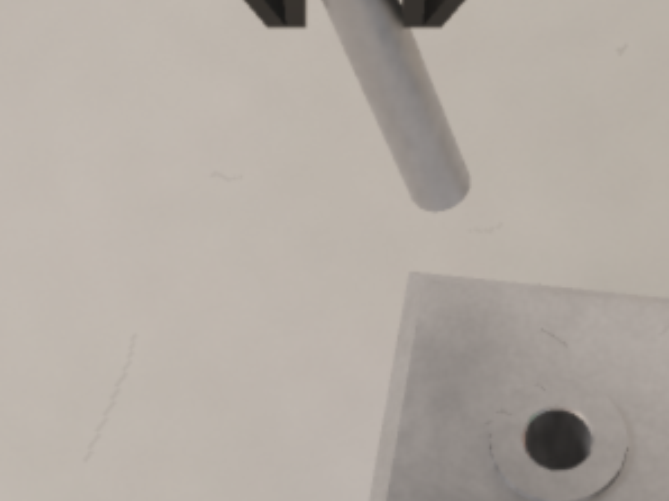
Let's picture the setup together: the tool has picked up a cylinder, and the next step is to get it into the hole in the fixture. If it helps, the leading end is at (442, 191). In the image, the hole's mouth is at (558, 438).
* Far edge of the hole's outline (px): (557, 408)
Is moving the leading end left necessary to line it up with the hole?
No
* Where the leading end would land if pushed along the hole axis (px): (446, 257)
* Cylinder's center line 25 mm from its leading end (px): (372, 27)
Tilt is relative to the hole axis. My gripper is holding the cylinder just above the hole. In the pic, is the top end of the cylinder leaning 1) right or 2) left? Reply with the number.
2
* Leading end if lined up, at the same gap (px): (560, 378)
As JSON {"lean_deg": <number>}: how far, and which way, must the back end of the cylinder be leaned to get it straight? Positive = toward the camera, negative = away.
{"lean_deg": 2}
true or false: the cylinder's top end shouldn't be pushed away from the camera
true
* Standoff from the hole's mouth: 12.2 mm
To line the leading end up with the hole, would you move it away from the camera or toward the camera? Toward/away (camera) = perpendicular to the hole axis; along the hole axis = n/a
Toward
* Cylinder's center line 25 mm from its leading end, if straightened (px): (431, 29)
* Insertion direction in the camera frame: [0.10, 0.55, 0.83]
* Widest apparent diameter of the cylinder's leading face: 44 px
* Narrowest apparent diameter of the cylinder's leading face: 35 px
